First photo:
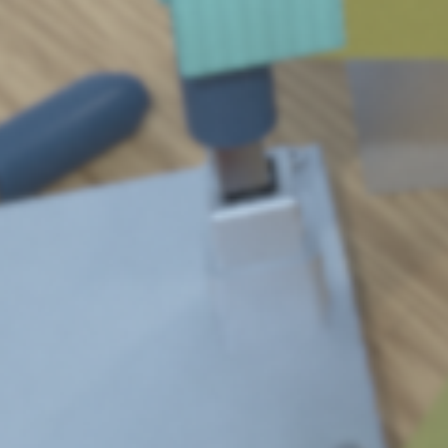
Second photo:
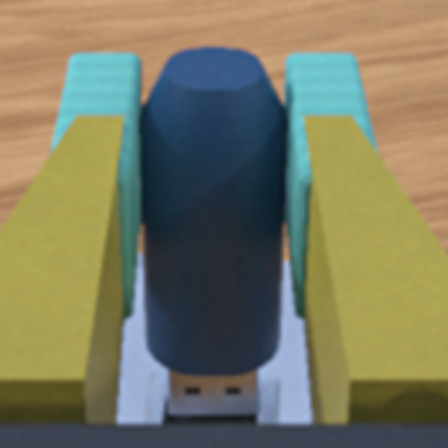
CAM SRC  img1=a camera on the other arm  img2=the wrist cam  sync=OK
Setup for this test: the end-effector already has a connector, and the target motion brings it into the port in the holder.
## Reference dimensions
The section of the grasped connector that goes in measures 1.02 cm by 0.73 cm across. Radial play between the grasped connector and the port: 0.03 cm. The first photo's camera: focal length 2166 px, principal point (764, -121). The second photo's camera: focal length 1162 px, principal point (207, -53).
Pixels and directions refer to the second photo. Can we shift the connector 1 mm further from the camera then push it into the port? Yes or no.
No. That move goes the wrong way. Swing the connector's top 3 degrees further from the camera, pivoting on its tip. Twist it 5 degrees clockwise, as seen from its top. Shift the connector 1 mm nearer to the camera. Then push it straight in.

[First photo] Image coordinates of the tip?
(238, 173)

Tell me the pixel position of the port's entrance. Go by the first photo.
(249, 179)

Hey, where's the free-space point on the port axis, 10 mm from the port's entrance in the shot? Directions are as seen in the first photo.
(238, 120)

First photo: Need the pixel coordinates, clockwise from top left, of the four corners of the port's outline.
(218, 166), (274, 155), (281, 193), (224, 205)

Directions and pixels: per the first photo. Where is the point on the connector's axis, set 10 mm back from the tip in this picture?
(230, 112)

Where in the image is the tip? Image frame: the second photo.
(212, 391)

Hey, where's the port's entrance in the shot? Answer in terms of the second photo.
(211, 409)

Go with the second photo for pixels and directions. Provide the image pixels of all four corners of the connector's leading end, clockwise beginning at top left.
(169, 367), (255, 367), (258, 416), (167, 416)

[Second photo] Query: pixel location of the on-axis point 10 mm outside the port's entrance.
(210, 340)

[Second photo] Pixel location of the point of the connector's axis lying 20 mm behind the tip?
(213, 254)

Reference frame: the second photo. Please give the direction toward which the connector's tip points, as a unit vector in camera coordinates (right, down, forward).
[0.00, 0.90, 0.43]

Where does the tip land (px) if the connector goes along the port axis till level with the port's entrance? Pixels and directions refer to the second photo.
(212, 400)

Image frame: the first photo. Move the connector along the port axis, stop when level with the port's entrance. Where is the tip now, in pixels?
(239, 181)

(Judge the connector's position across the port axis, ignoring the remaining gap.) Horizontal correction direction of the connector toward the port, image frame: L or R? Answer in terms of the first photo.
R

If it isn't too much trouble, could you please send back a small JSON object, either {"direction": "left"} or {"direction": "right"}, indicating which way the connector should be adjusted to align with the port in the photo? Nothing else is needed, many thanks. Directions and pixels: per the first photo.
{"direction": "right"}
